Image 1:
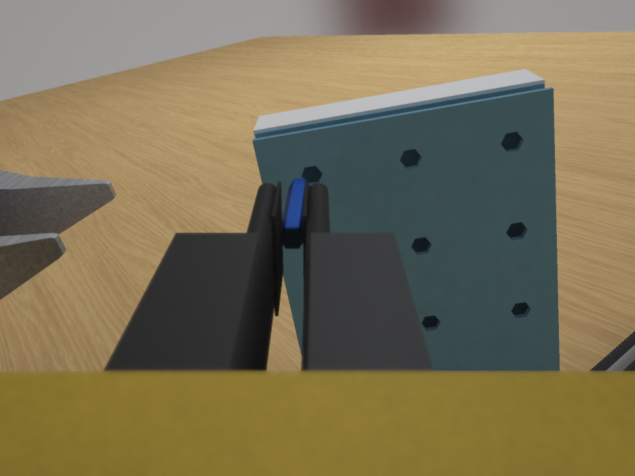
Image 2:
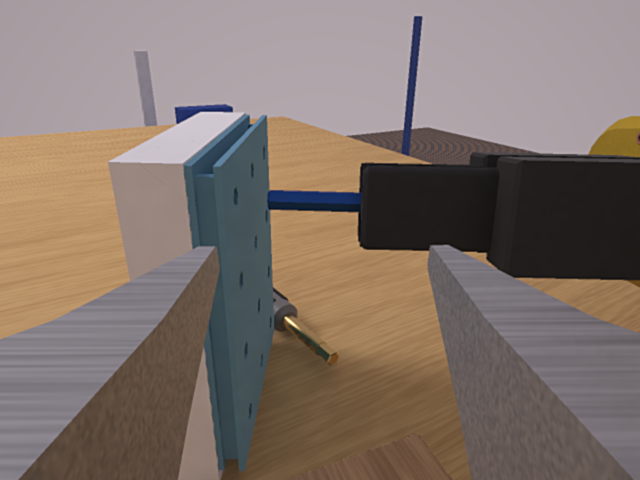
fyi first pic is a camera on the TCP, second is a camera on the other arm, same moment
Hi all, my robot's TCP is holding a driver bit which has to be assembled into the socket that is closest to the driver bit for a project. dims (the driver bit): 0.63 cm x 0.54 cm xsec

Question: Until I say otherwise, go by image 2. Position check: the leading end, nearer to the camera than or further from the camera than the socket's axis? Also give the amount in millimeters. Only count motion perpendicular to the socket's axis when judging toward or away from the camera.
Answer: 3 mm nearer
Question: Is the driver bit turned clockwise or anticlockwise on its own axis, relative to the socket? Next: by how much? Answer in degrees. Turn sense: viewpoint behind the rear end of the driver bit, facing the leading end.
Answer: 10.2° clockwise
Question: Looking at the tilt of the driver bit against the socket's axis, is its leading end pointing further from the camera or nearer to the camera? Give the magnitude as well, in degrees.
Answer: 0.8° further
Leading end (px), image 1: [299, 187]
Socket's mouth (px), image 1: [311, 175]
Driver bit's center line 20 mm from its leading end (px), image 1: [295, 214]
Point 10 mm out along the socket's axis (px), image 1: [311, 186]
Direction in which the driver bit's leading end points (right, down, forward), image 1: [0.03, -0.41, 0.91]
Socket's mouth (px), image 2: [235, 197]
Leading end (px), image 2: [268, 199]
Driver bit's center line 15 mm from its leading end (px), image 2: [319, 201]
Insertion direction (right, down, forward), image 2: [-1.00, -0.03, 0.02]
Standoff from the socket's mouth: 10 mm
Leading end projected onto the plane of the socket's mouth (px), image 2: [233, 198]
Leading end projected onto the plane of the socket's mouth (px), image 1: [301, 175]
